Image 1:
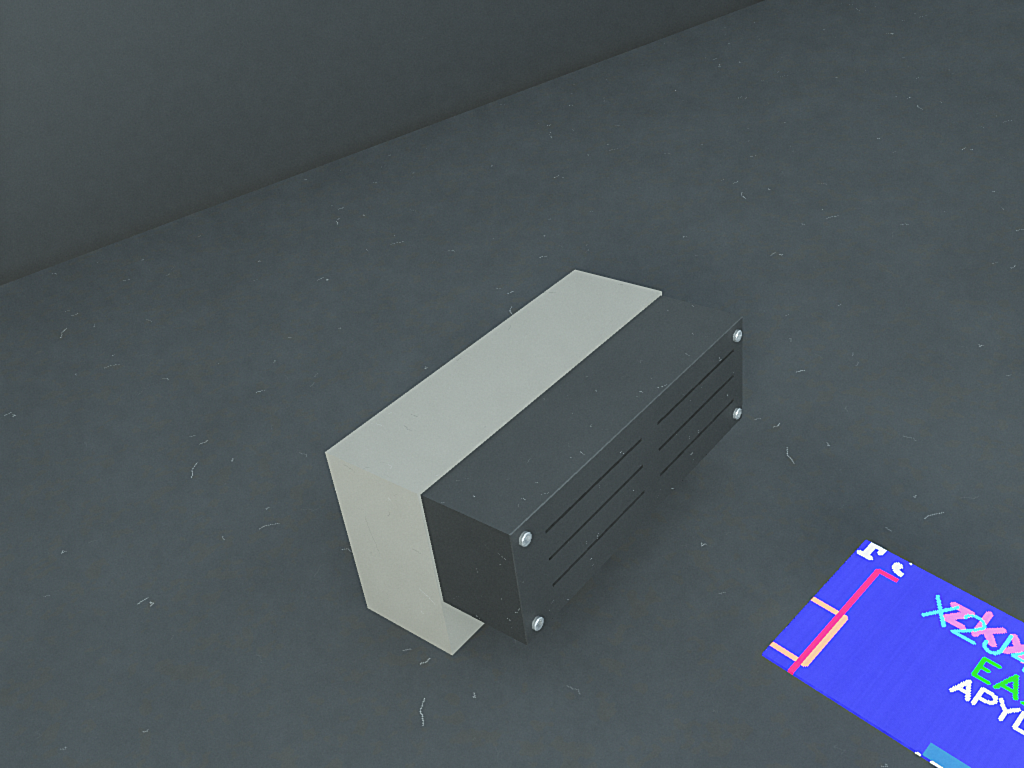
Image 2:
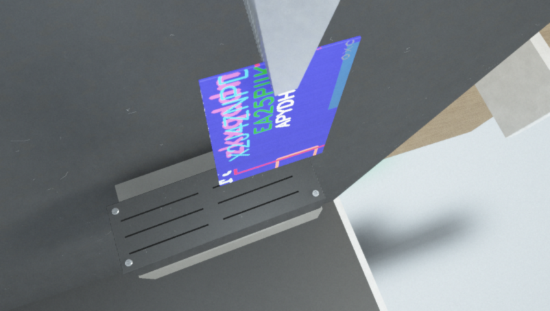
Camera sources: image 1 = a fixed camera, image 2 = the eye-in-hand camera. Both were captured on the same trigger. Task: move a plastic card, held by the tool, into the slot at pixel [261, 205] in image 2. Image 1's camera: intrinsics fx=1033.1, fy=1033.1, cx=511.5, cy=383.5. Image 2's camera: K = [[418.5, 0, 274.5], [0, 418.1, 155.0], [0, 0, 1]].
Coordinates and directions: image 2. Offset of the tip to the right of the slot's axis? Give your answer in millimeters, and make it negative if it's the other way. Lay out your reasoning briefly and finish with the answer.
Tip at [271, 168], slot at [261, 205]
Gap along the axis ≈ 79.4 mm
Pushed straight in, it lands at [273, 200]
Its miss has a component of 11.7 px to the right
Scale that way ≈ 1.48 px/mm
Offset = 11.7 / 1.48 = 7.9 mm
Final answer: +7.9
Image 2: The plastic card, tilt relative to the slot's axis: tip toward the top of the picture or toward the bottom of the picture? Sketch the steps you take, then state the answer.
Tip at [271, 168]
50 mm back along its center line: [277, 116]
If it were straight, that would be at [270, 132]
The difference has a component of 16.1 px toward the top of the picture
At about 2.41 px/mm, that's 16.1 / 2.41 = 6.7 mm
Its back end leans asin(6.7 / 50) = 8° that way, so its tip points toward the bottom of the picture
Final answer: Down
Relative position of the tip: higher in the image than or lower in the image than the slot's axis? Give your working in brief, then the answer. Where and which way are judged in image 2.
Tip at [271, 168], slot at [261, 205]
Gap along the axis ≈ 79.4 mm
Pushed straight in, it lands at [273, 200]
Its miss has a component of 4.6 px toward the top of the picture
Scale that way ≈ 1.46 px/mm
Offset = 4.6 / 1.46 = 3.2 mm
Final answer: Higher
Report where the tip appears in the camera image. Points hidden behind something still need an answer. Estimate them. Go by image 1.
[816, 594]
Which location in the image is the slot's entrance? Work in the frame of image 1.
[595, 483]
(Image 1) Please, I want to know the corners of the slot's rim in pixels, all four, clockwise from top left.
[547, 528], [639, 439], [639, 442], [547, 531]
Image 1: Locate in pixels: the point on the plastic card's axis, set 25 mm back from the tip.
[901, 643]
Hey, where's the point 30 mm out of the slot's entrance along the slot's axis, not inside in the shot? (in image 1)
[676, 515]
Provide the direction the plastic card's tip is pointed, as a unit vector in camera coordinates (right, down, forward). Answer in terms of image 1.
[-0.72, -0.40, 0.56]
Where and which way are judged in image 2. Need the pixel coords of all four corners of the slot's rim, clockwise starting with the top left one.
[224, 217], [296, 191], [297, 192], [224, 219]
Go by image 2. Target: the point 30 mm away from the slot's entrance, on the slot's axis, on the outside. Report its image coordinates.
[259, 195]
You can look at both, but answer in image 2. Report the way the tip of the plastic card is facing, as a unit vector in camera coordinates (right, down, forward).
[-0.05, 0.43, 0.90]
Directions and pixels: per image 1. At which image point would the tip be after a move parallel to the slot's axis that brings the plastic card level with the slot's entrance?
[580, 498]
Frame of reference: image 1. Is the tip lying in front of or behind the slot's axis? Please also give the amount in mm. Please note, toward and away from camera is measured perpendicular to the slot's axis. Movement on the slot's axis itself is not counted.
5.7 mm in front
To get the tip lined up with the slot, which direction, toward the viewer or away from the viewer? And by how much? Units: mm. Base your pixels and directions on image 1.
5.7 mm away
